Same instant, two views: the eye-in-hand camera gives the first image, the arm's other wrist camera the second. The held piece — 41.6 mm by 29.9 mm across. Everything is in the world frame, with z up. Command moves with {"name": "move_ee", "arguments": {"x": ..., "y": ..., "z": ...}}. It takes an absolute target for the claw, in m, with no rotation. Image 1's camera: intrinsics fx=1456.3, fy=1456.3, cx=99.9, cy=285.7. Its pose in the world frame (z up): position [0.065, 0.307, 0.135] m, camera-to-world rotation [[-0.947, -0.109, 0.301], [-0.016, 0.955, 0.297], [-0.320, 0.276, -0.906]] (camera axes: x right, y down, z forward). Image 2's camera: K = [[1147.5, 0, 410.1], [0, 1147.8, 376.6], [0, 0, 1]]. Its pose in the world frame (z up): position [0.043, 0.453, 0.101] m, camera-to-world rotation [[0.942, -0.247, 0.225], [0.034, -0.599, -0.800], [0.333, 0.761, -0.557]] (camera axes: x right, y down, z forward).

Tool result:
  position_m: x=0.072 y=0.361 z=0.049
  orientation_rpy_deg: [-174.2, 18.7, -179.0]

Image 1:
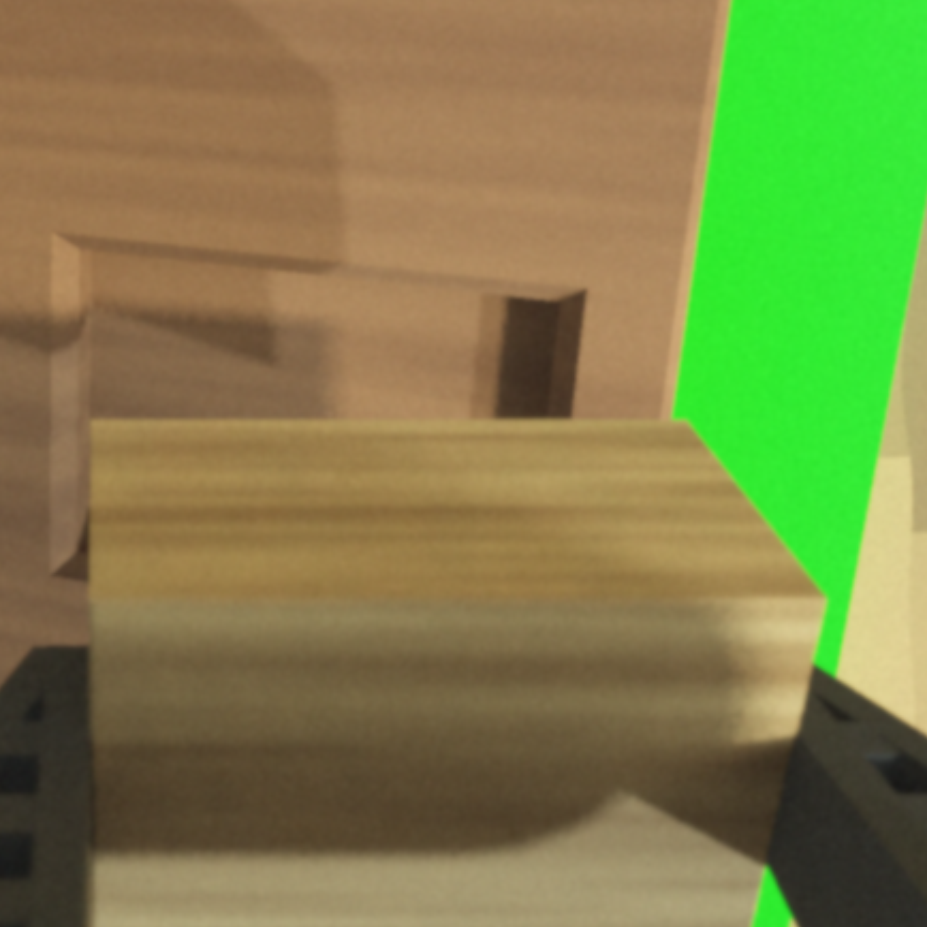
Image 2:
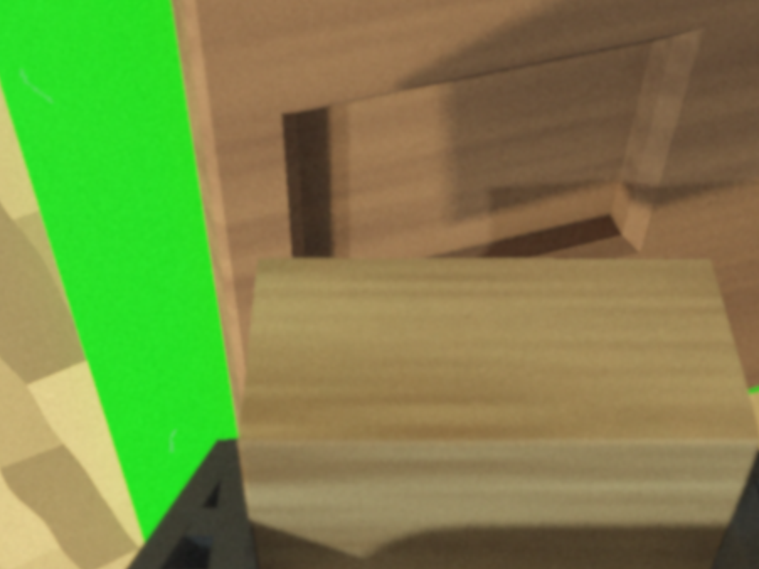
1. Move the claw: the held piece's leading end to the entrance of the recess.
{"name": "move_ee", "arguments": {"x": 0.083, "y": 0.360, "z": 0.025}}
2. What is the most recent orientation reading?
[-174.2, 18.7, -179.0]
